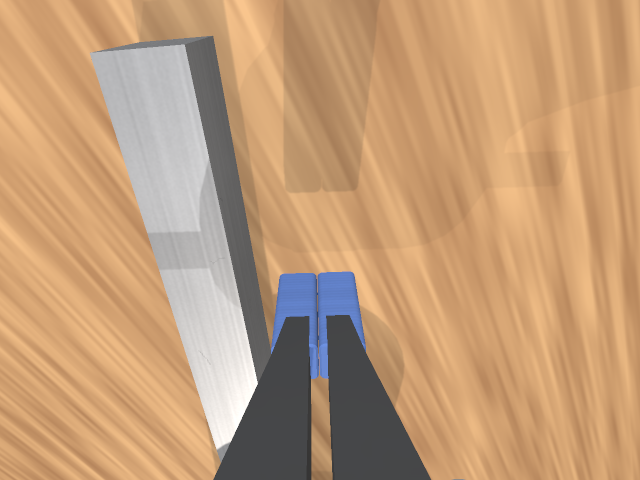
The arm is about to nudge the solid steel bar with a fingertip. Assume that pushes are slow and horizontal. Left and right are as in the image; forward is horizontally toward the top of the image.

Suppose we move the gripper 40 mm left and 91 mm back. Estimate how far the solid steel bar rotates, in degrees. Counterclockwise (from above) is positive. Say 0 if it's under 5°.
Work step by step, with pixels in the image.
The push goes from [317, 287] to [219, 472].
In the image, it goes mostly down.
The center of mass is at [217, 284]. Projected to the push's height, it's at [213, 296].
The push's line passes right of the center of mass.
Pushing down, right of the center of mass, turns it clockwise.
Answer: -16

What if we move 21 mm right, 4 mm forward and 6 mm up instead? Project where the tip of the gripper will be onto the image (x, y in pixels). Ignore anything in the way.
[390, 287]

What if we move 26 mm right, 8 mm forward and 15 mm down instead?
[396, 240]

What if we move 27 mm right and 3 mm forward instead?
[409, 277]

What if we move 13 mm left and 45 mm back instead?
[280, 392]

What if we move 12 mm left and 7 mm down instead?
[278, 275]
